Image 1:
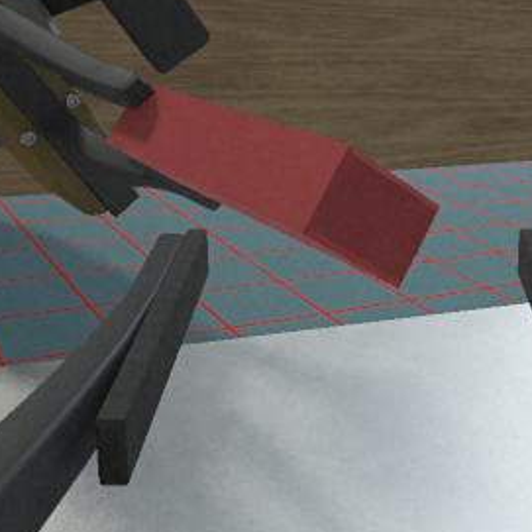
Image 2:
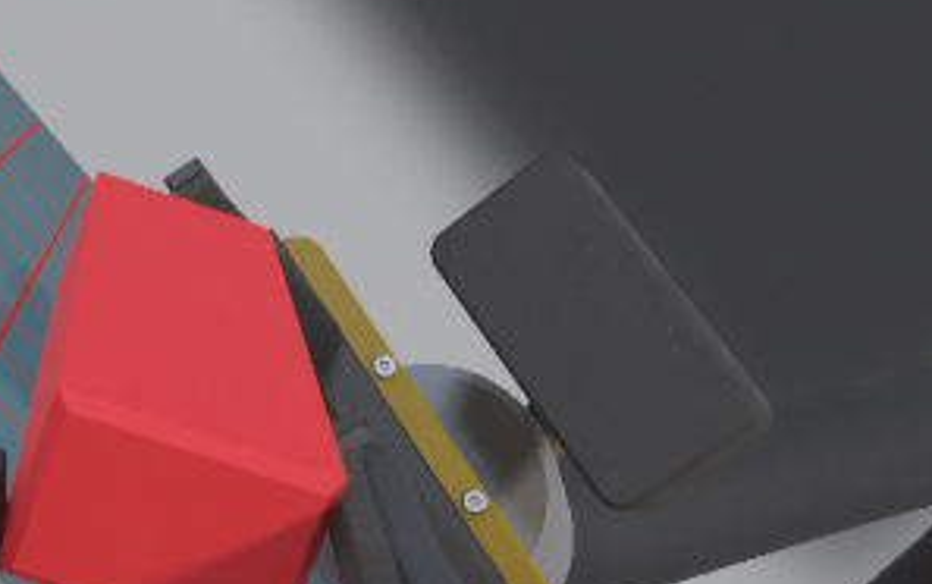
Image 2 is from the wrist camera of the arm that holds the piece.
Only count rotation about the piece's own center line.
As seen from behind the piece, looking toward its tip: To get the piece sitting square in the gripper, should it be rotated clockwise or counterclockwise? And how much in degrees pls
counterclockwise, 19°
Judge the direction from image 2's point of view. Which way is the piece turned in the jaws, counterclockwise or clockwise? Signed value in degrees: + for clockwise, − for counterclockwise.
19
